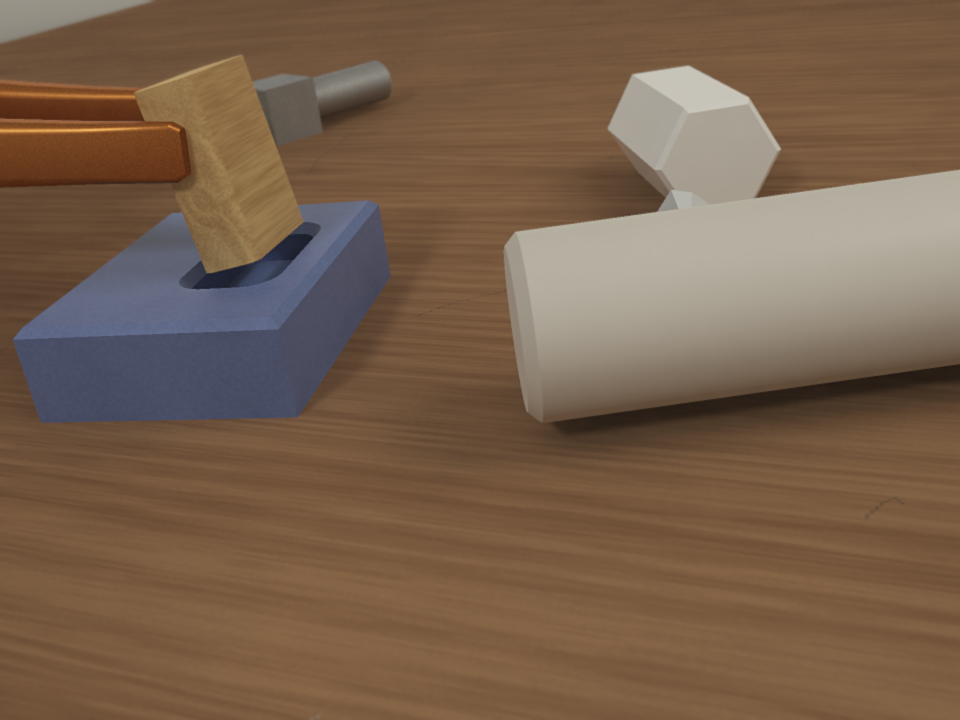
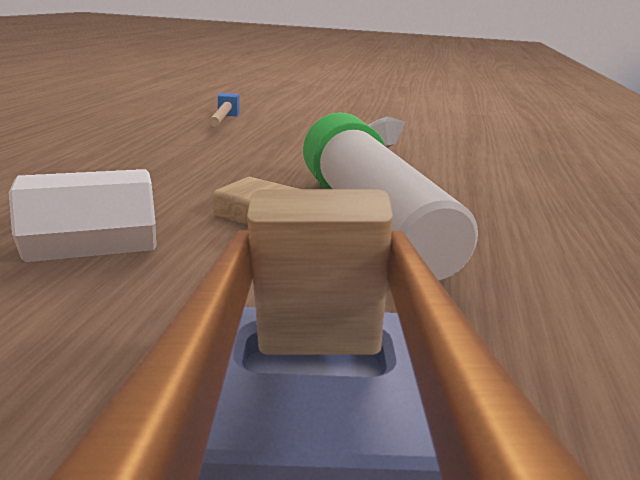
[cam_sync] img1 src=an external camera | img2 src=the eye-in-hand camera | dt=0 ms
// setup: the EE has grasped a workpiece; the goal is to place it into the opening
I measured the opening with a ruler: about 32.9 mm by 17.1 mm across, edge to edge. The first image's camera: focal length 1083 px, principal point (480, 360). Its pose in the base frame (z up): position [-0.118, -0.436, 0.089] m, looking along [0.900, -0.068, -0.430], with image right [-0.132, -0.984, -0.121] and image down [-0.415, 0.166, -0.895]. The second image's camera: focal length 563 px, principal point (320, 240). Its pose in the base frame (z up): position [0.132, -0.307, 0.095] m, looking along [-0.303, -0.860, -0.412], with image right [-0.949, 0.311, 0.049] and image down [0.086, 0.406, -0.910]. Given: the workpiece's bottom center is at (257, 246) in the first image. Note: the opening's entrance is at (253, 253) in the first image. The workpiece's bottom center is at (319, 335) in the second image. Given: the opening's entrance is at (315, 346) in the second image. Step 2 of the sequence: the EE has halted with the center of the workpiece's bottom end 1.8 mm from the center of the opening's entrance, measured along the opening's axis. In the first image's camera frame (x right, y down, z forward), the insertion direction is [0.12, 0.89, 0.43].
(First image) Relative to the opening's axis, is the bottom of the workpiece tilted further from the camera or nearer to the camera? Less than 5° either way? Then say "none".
Nearer
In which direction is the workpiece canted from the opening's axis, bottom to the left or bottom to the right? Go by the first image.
Right
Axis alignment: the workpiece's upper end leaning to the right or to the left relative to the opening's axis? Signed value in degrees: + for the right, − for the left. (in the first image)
-8.4
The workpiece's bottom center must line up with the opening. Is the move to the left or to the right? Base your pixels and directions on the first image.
Left
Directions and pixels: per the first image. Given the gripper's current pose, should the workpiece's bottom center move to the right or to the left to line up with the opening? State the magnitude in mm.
1 mm left
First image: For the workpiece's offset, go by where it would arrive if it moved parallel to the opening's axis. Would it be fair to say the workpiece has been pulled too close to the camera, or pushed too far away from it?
pulled
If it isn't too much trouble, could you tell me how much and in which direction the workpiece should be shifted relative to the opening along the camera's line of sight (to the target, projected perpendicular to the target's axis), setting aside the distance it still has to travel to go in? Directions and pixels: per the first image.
2 mm away from the camera
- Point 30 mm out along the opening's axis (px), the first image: (220, 107)
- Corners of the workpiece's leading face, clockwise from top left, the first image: (202, 275), (256, 232), (306, 219), (258, 261)
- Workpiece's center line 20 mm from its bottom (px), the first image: (220, 151)
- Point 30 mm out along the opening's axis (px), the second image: (321, 227)
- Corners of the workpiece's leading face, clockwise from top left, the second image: (262, 317), (377, 317), (382, 354), (257, 354)
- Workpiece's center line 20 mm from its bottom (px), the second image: (319, 267)
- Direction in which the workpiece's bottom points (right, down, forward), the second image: [0.00, 0.82, 0.57]
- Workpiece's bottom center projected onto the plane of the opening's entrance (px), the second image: (319, 342)
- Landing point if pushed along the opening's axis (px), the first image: (259, 254)
